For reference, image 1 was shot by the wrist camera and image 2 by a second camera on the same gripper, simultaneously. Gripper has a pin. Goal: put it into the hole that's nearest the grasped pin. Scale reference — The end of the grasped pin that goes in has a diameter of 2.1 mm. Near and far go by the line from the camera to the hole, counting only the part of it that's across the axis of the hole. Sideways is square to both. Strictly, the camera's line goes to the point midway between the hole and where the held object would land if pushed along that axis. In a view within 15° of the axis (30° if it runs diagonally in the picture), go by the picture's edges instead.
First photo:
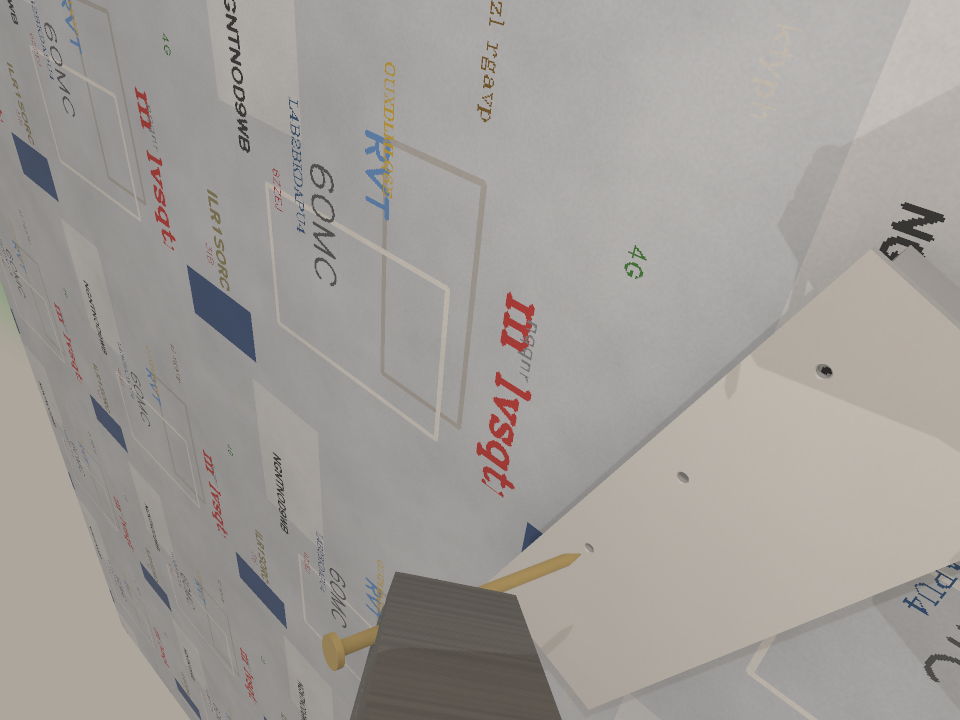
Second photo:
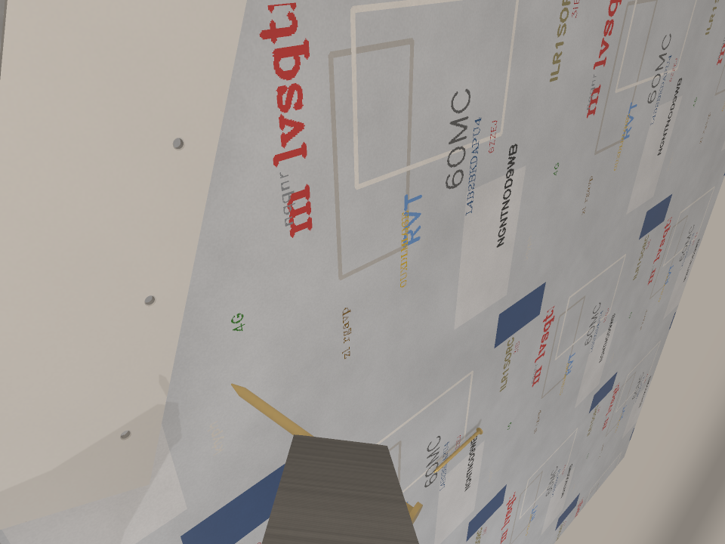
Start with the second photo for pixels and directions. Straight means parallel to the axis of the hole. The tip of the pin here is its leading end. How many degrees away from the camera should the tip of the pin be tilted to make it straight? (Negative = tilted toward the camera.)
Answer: 15°

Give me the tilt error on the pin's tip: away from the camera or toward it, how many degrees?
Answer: Toward the camera, 15°

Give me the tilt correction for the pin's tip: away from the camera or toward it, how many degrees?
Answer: Away from the camera, 15°

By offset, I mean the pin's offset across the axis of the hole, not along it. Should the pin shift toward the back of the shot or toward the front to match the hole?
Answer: Toward the front

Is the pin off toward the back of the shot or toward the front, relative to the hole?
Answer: Toward the back

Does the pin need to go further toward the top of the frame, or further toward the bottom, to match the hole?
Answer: Further toward the top
